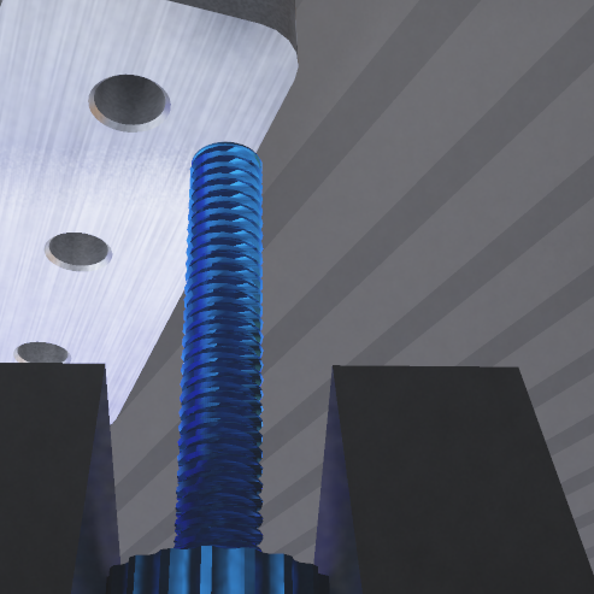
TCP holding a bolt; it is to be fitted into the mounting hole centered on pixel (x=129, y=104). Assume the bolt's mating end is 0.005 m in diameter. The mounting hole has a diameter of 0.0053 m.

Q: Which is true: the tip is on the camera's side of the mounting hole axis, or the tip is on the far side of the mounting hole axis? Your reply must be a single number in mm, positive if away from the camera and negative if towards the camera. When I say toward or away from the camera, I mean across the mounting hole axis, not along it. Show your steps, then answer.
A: Tip at (226, 163), mounting hole at (129, 104)
Gap along the axis ≈ 6.9 mm
Pushed straight in, it lands at (226, 89)
Its miss has a component of 19.2 px towards the camera
Scale that way ≈ 9.72 px/mm
Offset = 19.2 / 9.72 = 2.0 mm
=> -2.0
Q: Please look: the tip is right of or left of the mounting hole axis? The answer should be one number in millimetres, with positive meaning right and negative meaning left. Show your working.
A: Tip at (226, 163), mounting hole at (129, 104)
Gap along the axis ≈ 6.9 mm
Pushed straight in, it lands at (226, 89)
Its miss has a component of 96.4 px right
Scale that way ≈ 13.74 px/mm
Offset = 96.4 / 13.74 = 7.0 mm
=> 7.0
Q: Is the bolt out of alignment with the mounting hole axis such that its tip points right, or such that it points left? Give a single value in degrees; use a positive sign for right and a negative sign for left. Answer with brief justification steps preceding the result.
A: Tip at (226, 163)
20 mm back along its center line: (220, 427)
If it were straight, that would be at (225, 428)
The difference has a component of 4.4 px left
At about 17.21 px/mm, that's 4.4 / 17.21 = 0.3 mm
Its back end leans asin(0.3 / 20) = 1° that way, so its tip points right
=> 1
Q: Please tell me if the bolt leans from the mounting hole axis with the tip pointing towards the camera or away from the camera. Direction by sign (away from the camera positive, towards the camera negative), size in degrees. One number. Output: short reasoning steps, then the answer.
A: If it were straight, the bolt would be seen about 50° from end-on
It's seen about 49° from end-on
Its back end leans 50 - 49 = 1° towards the camera, so its tip points away from the camera
=> 1
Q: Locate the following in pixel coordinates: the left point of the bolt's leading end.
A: (191, 161)
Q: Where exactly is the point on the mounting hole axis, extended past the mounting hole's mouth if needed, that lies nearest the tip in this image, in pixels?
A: (124, 177)
